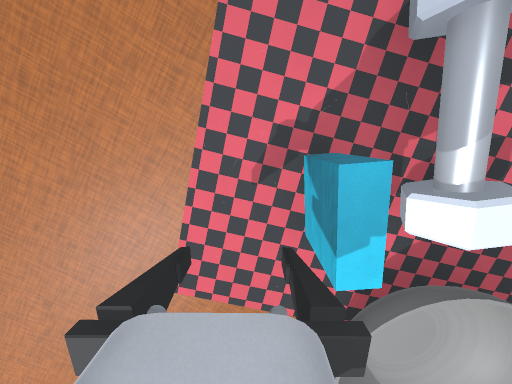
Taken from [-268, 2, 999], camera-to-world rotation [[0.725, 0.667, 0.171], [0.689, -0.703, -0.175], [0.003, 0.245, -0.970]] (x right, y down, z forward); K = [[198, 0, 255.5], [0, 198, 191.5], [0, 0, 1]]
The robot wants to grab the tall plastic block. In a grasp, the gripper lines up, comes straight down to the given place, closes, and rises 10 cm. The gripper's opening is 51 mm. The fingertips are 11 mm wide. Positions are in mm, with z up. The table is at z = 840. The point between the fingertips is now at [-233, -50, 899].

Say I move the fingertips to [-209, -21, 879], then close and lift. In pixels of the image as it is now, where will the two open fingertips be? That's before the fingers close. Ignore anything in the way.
[257, 231] and [334, 232]

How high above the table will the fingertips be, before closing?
39 mm

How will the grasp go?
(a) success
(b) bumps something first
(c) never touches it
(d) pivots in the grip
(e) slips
b

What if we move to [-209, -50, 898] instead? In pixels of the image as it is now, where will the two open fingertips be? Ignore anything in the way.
[224, 278] and [310, 279]

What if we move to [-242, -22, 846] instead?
[225, 187] and [289, 188]
